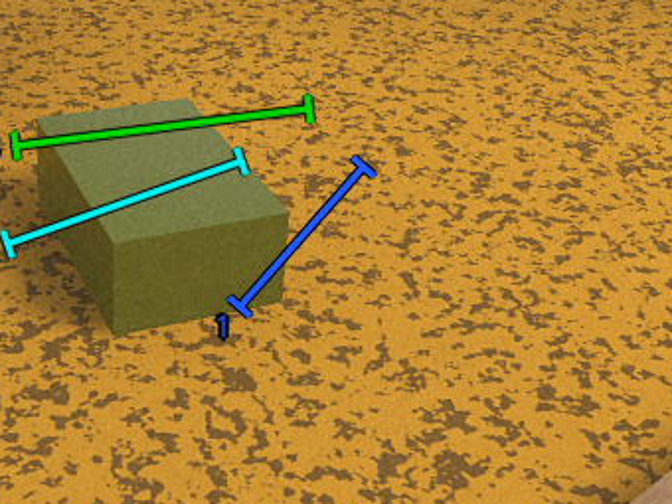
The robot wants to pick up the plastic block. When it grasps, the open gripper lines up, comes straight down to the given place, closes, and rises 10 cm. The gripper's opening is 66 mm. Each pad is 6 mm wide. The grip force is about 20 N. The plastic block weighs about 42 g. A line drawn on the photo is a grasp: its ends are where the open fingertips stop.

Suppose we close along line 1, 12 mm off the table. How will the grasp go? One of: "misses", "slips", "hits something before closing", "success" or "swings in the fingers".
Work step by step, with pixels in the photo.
Open fingertips: (239, 306) and (363, 166)
Way in: clear.
The fingers overlap it by 10 mm from their tips.
They meet a corner or a slope.
That's too steep for friction to hold.
Answer: slips
